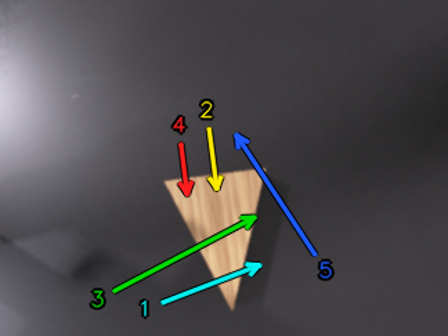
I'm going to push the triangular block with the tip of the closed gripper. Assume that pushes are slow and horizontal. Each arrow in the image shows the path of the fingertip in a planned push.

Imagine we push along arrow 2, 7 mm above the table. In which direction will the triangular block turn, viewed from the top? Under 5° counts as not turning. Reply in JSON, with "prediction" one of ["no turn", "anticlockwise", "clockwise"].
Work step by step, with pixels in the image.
The push goes from (209, 128) to (216, 188).
In the image, it goes mostly down.
The center of mass is at (221, 220).
The push's line passes through the center of mass.
Pushing down, through the center of mass, slides it with almost no turn.
Answer: {"prediction": "no turn"}
